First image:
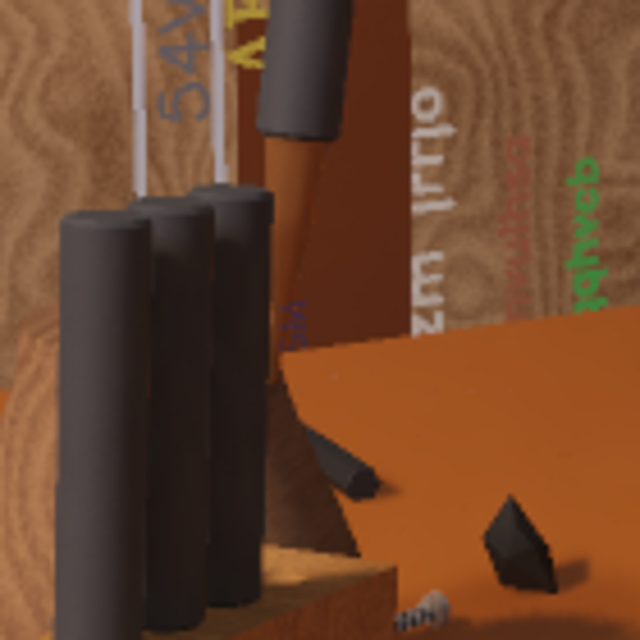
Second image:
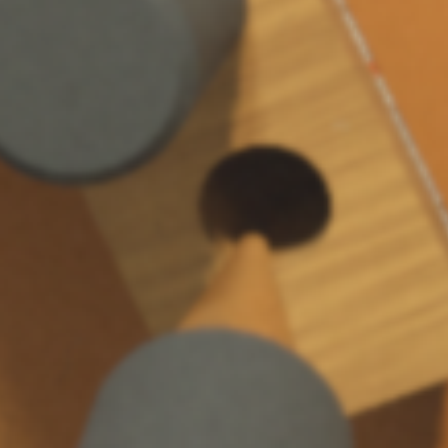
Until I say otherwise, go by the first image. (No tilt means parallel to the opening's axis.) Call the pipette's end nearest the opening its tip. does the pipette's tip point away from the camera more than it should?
no
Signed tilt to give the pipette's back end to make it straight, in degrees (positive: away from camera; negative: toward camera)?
-3°
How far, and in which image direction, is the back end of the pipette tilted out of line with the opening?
4° to the right
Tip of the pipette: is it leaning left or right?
Left.
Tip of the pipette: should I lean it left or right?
Right.
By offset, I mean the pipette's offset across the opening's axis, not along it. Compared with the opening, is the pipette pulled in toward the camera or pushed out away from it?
Pulled in
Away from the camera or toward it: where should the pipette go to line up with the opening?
Away from it
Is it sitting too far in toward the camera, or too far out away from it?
Too far in toward the camera
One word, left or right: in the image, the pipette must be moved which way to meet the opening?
right
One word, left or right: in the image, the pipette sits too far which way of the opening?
left
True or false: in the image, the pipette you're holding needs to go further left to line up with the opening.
False
